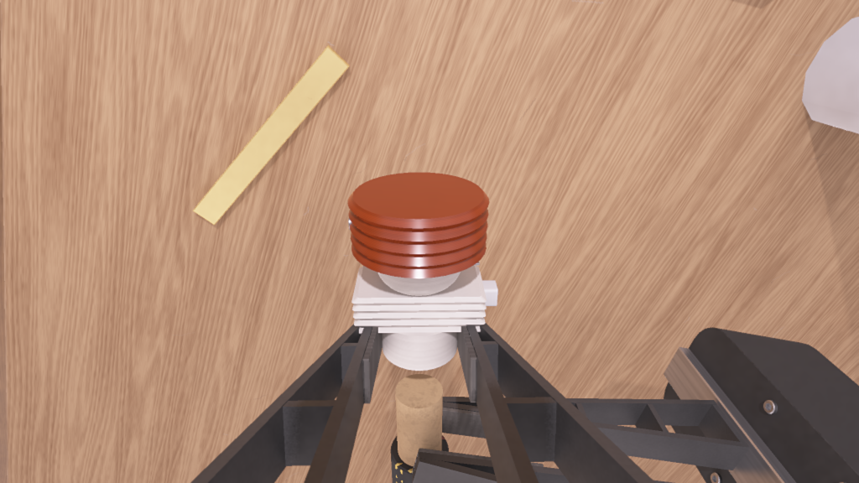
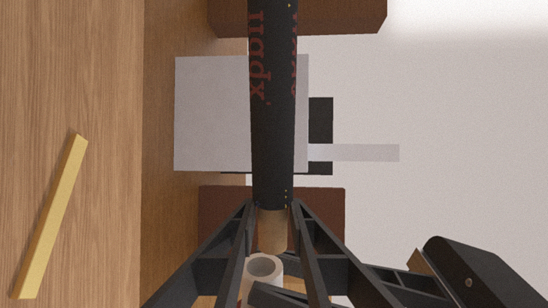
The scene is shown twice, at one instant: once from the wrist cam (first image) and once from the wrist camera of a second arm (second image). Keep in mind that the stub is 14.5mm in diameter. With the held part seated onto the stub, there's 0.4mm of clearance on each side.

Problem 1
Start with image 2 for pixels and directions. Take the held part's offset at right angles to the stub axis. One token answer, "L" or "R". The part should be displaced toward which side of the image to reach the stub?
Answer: R

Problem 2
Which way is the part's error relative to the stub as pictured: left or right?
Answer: Left
